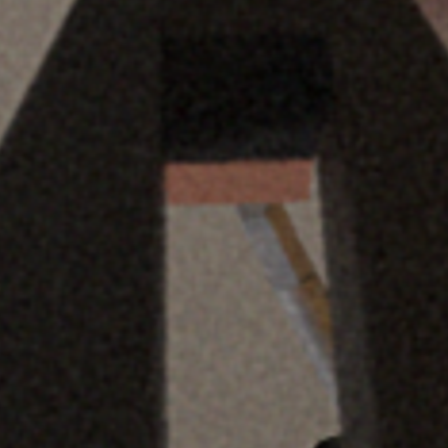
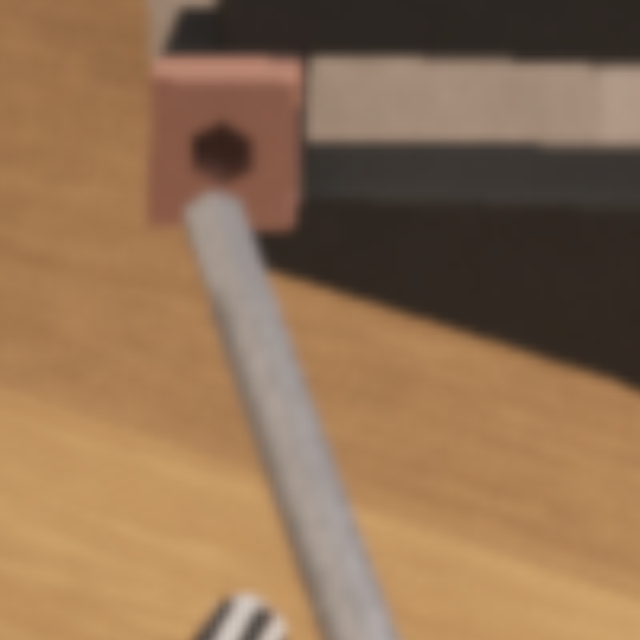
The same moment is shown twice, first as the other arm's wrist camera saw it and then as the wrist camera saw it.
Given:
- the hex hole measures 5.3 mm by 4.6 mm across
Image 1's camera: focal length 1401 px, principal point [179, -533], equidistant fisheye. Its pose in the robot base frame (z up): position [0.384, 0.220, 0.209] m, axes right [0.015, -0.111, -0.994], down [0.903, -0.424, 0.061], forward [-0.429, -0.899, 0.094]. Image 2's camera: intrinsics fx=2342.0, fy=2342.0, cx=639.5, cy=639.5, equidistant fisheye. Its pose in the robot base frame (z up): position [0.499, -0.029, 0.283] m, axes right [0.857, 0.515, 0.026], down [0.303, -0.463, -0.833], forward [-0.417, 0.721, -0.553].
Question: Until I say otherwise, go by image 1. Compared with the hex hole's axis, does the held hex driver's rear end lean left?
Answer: no
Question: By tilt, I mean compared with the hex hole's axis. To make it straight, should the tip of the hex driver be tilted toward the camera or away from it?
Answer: The tip should be tilted 16.4° toward the camera.
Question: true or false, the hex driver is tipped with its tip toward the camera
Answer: false
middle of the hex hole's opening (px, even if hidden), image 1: [236, 150]
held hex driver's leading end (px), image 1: [255, 201]
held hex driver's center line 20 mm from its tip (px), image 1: [322, 335]
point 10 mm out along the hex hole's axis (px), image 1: [234, 208]
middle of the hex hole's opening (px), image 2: [221, 154]
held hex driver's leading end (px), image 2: [211, 214]
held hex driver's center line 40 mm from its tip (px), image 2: [352, 619]
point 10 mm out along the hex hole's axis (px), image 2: [209, 194]
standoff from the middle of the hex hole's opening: 8.8 mm
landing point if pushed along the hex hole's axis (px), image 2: [221, 177]
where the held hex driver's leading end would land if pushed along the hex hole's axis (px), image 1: [257, 150]
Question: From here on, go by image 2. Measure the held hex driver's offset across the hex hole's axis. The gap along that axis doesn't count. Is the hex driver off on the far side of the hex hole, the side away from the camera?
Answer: Yes
